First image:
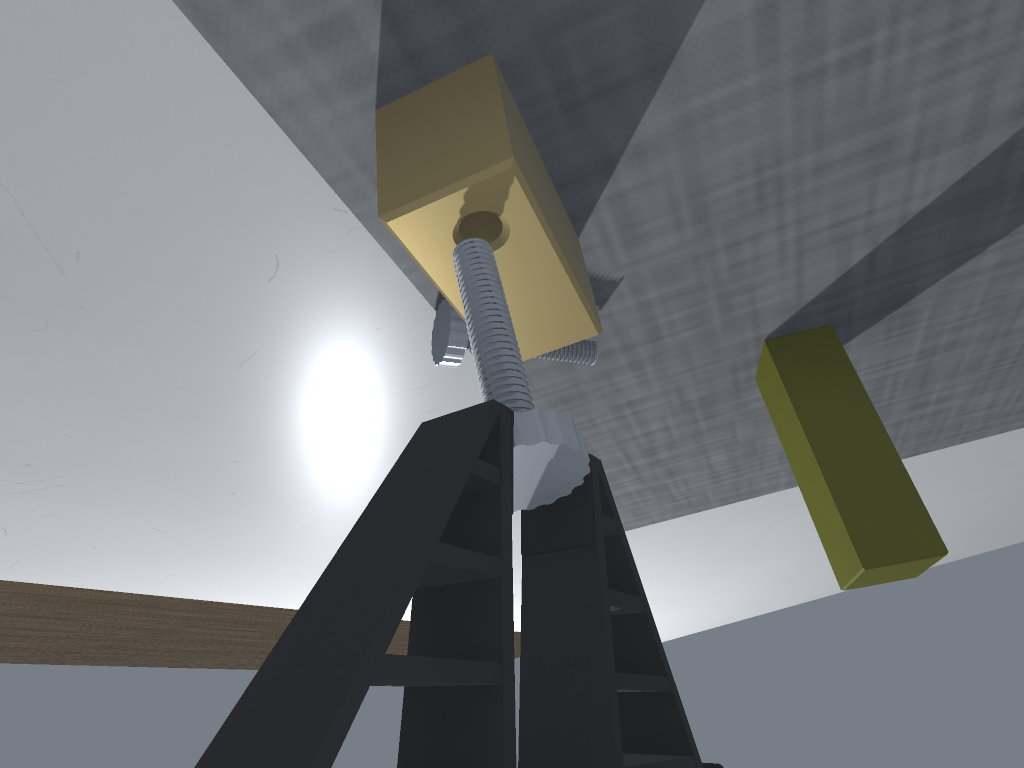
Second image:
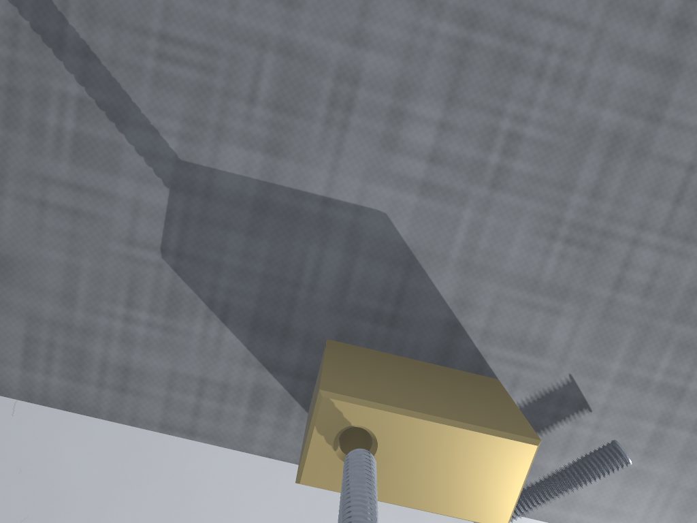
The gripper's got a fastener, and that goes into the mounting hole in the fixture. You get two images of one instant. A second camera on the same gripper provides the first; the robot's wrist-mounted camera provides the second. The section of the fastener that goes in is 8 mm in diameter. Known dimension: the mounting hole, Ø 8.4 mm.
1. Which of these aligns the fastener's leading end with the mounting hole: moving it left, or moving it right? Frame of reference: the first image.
Right
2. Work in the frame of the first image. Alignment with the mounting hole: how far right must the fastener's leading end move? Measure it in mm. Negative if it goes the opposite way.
2.2
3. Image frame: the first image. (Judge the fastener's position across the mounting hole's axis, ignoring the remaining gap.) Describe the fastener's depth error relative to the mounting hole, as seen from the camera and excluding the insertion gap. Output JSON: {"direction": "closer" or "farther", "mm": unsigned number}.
{"direction": "farther", "mm": 2.8}
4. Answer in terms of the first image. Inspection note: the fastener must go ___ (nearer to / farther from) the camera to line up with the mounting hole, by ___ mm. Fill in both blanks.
Nearer to, 2.8 mm
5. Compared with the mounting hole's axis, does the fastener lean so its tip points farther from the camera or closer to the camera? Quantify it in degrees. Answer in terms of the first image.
5° farther
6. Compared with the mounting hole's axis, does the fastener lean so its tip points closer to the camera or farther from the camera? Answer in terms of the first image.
Farther
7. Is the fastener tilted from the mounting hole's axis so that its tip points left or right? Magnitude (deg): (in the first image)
4° left
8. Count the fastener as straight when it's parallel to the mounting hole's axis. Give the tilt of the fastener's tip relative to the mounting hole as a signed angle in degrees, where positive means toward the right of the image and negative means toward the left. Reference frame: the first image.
-4°
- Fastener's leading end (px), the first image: (472, 253)
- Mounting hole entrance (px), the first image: (481, 233)
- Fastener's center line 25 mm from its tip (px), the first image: (495, 350)
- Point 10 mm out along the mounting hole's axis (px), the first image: (487, 272)
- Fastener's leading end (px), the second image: (360, 462)
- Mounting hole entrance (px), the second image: (355, 445)
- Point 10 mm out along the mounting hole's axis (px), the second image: (355, 473)
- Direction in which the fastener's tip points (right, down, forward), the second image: [0.04, -0.11, 0.99]
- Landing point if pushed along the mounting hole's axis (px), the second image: (360, 457)
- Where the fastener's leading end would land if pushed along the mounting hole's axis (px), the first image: (471, 245)
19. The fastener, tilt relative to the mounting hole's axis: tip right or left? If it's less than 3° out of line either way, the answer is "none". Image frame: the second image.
none
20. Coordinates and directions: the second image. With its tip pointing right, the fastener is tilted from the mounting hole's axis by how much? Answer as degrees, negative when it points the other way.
2
